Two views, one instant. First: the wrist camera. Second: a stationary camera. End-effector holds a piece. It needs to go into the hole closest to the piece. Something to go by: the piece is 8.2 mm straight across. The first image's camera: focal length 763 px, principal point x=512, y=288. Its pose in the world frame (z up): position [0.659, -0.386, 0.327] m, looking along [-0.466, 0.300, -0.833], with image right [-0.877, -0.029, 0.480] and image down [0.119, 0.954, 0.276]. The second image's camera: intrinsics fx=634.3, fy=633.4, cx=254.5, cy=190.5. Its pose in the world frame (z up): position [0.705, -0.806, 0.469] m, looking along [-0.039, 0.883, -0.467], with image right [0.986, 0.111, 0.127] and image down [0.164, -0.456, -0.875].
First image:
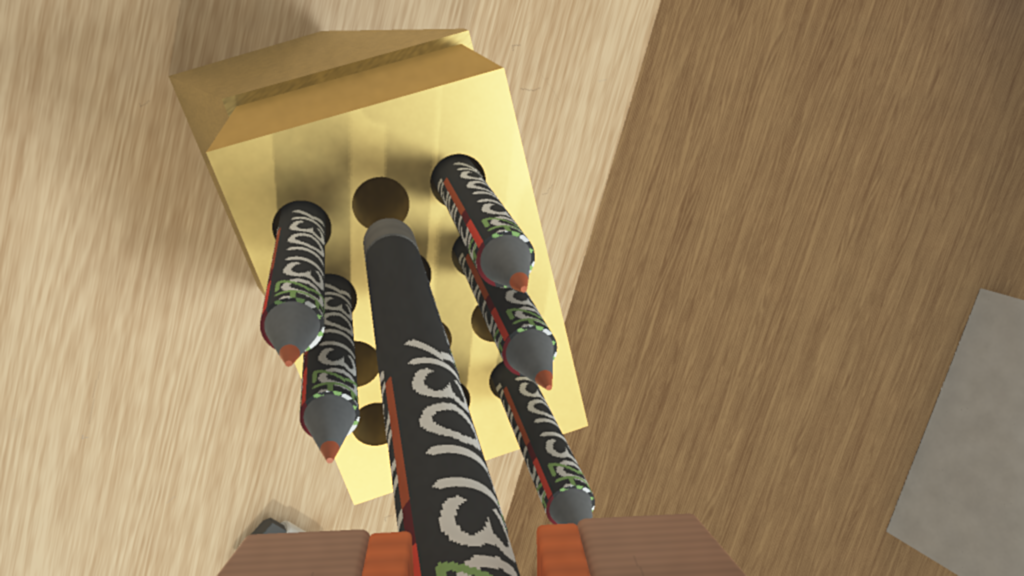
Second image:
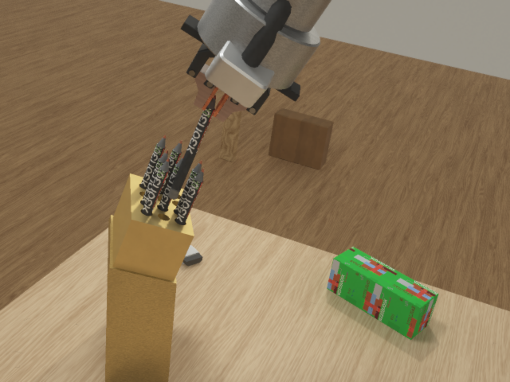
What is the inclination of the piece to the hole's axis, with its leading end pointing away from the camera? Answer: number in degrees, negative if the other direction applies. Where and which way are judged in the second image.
-0.3
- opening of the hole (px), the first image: x=381, y=204
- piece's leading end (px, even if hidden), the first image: x=388, y=240
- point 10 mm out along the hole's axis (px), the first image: x=384, y=220
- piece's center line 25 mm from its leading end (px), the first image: x=402, y=303
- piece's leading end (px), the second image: x=172, y=197
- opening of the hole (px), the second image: x=163, y=217
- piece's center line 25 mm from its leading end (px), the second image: x=182, y=171
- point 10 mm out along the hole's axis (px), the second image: x=167, y=207
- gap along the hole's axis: 1.95 cm
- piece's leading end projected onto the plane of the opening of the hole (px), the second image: x=163, y=216
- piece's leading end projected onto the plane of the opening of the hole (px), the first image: x=381, y=206

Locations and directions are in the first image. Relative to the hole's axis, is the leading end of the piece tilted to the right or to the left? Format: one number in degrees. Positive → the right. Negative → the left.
0.1
